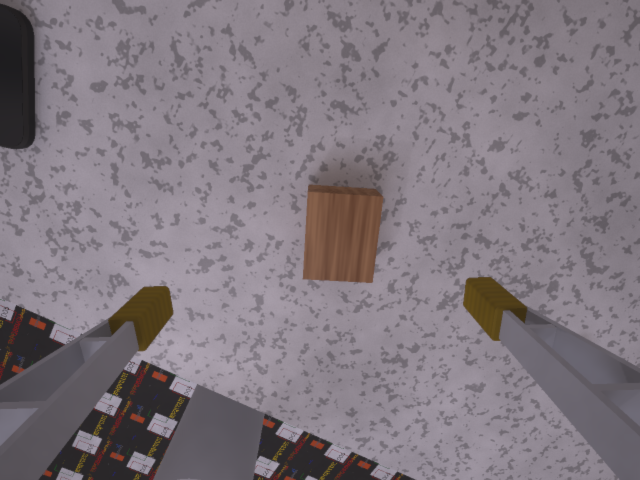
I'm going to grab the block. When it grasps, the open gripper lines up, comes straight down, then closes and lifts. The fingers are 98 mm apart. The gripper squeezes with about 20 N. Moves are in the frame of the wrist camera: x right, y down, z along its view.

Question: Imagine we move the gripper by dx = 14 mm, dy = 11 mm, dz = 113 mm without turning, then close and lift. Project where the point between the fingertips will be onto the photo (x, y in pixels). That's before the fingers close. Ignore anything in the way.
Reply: (340, 284)

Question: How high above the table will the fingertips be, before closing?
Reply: 18 mm

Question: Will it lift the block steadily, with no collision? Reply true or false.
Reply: false
